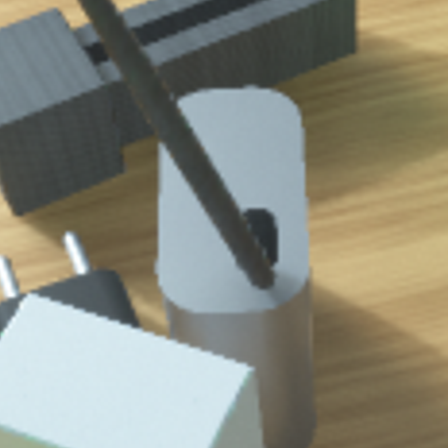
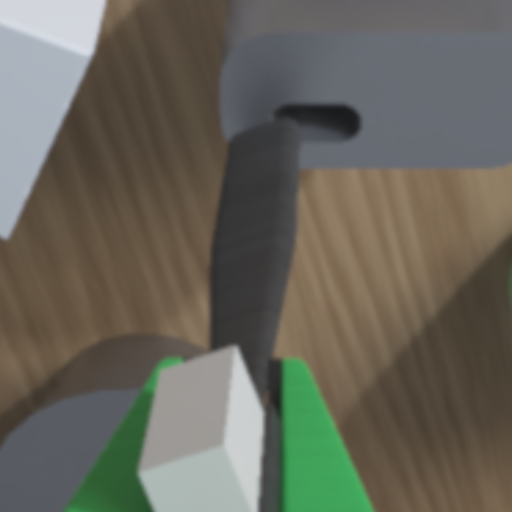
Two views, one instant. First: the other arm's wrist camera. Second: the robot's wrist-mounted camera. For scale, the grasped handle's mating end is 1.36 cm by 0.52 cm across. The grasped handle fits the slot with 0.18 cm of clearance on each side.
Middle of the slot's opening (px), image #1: (255, 240)
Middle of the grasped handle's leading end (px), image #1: (262, 274)
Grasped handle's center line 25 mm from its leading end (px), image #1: (215, 196)
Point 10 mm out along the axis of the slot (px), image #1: (252, 208)
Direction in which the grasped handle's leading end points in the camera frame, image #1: [0.32, 0.49, 0.81]
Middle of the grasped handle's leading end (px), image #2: (265, 131)
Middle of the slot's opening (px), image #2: (315, 123)
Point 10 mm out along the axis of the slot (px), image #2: (316, 155)
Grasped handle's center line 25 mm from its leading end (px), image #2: (260, 178)
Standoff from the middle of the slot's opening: 0.1 cm
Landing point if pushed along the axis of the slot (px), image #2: (265, 128)
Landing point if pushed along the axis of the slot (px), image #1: (262, 277)

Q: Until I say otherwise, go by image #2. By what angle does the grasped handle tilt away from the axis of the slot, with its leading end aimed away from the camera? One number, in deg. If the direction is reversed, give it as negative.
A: 17

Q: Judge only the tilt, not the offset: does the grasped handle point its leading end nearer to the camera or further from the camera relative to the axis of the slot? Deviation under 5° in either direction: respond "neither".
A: Further

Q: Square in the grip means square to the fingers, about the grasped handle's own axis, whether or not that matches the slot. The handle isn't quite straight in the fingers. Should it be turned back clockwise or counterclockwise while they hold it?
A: It should be turned back clockwise, 20 degrees.

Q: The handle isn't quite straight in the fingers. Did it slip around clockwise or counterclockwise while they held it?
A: It slipped around counterclockwise, 20 degrees.

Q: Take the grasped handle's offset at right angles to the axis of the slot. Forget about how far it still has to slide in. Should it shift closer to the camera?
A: Yes

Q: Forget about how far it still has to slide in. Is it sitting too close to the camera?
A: No

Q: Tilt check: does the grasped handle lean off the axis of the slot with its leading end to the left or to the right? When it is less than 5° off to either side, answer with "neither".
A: neither

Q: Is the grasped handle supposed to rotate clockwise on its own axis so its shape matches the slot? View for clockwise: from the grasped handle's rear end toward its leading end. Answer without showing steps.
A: Yes

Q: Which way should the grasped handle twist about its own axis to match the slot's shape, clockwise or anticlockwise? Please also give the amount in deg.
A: 20° clockwise
